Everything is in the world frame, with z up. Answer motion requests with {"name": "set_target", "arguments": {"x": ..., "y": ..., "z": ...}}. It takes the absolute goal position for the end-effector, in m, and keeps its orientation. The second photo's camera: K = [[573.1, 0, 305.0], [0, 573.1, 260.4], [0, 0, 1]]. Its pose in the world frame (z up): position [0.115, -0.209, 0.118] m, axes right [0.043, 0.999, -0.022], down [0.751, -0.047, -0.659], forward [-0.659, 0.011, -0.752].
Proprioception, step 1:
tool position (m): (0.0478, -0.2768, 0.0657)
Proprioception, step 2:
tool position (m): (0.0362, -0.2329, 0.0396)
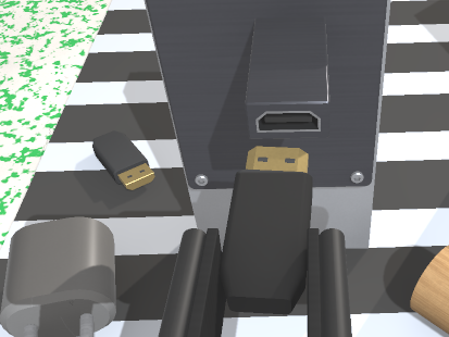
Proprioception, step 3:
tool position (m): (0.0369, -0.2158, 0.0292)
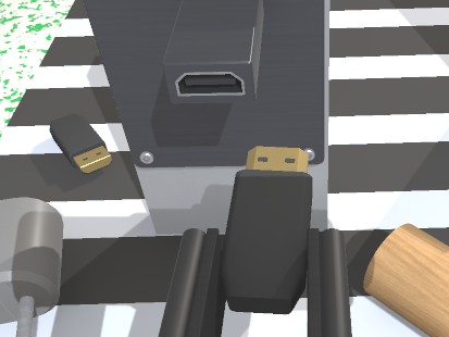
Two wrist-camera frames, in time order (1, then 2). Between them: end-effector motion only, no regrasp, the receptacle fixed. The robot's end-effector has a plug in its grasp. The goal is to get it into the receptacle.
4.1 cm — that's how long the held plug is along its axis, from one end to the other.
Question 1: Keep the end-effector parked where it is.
{"name": "set_target", "arguments": {"x": 0.0369, "y": -0.2158, "z": 0.0292}}
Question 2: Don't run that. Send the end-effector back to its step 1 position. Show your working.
Now at (0.0369, -0.2158, 0.0292)
Move by (0.0109, -0.0610, 0.0365)
x: 0.0369 + 0.0109 = 0.0478
y: -0.2158 - 0.0610 = -0.2768
z: 0.0292 + 0.0365 = 0.0657
=> {"name": "set_target", "arguments": {"x": 0.0478, "y": -0.2768, "z": 0.0657}}
